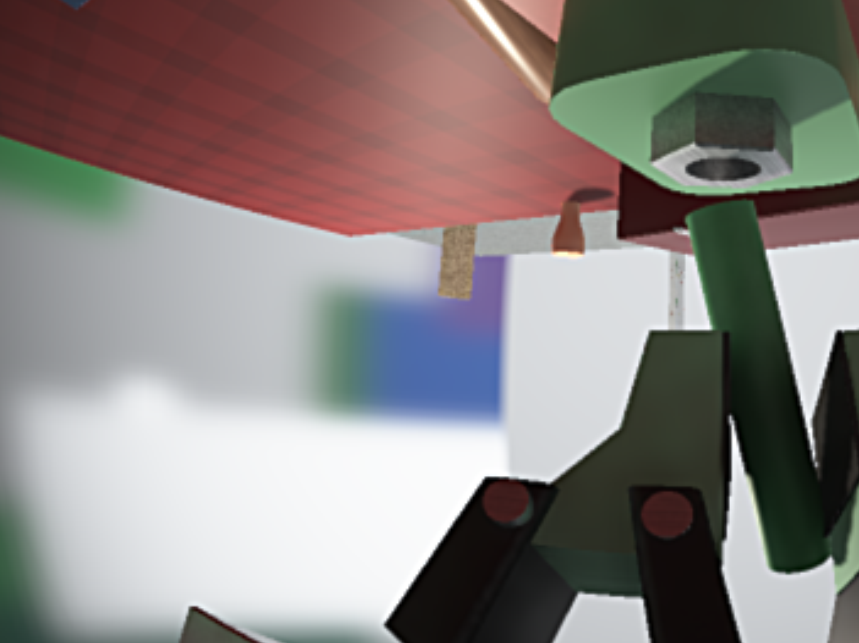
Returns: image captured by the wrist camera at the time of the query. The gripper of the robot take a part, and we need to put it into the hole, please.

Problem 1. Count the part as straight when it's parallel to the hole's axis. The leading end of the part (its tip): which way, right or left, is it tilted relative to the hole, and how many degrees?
Left, 13°
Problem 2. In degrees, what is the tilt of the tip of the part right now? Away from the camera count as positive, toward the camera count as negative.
-2°
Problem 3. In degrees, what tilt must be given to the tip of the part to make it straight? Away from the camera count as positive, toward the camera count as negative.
+2°
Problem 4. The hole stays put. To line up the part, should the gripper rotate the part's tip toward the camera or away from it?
Rotate the tip 2° away from the camera.
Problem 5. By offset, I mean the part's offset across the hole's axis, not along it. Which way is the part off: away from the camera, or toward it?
away
